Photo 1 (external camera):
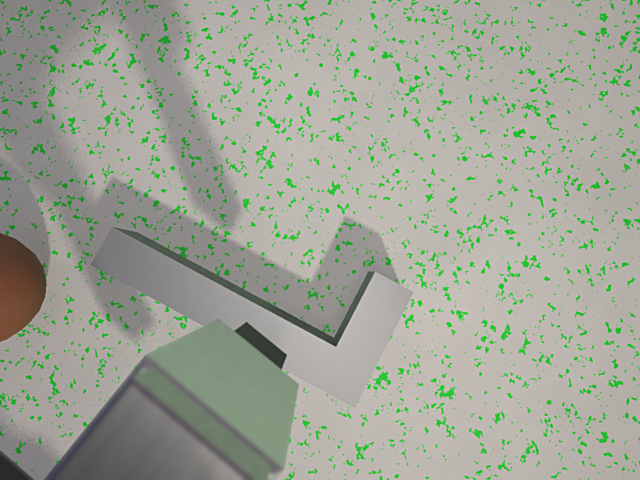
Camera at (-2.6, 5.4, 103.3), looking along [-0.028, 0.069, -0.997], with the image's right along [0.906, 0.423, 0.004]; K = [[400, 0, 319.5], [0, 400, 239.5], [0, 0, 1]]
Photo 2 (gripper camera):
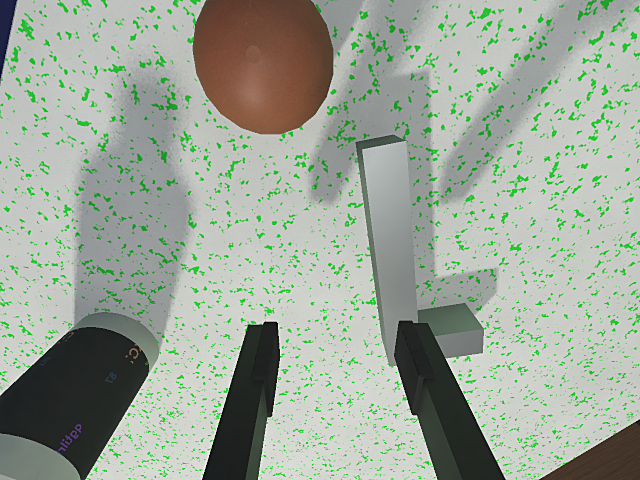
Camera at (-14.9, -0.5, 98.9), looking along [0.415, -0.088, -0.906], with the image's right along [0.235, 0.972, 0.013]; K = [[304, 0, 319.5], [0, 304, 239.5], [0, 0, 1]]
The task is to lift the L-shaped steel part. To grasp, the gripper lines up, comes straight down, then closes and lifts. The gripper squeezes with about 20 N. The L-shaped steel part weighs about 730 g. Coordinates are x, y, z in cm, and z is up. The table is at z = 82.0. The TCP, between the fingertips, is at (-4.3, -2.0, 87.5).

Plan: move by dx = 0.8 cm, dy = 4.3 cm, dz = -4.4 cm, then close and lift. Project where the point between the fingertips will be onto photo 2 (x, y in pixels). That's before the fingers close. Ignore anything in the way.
(404, 283)

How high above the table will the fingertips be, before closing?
1.1 cm

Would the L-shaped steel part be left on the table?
No.
